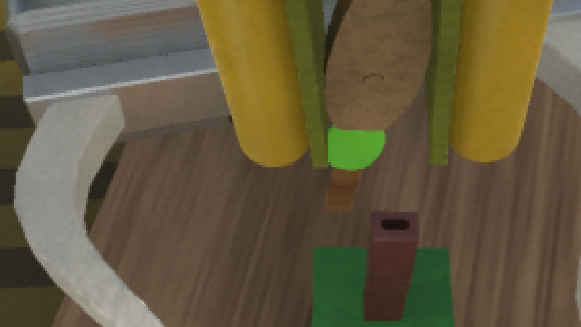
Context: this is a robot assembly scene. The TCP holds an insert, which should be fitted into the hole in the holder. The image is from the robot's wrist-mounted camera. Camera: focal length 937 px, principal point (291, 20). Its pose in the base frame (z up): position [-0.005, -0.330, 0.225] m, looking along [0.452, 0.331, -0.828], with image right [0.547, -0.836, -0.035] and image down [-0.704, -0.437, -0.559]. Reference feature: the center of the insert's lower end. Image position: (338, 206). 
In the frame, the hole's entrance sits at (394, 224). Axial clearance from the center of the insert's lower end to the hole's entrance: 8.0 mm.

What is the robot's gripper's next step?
Swing the insert's rear end 5° left, pivoting on its tip. Move the insert 8.9 mm right and 1.2 mm to the far side. Then guide it straight in.

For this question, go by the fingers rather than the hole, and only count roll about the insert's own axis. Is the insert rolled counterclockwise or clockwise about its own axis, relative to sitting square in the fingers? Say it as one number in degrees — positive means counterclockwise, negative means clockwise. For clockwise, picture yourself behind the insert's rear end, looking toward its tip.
0

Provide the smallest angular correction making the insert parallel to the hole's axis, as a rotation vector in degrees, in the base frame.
[-4, -3, 0]

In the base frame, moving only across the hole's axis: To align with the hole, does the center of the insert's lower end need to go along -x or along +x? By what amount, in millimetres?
+x, 5.0 mm

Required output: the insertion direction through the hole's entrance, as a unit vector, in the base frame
[0.00, 0.00, -1.00]

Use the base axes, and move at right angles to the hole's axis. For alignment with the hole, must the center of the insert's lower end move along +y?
no
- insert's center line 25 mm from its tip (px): (357, 129)
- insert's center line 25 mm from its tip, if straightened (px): (339, 129)
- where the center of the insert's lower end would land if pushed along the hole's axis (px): (338, 226)
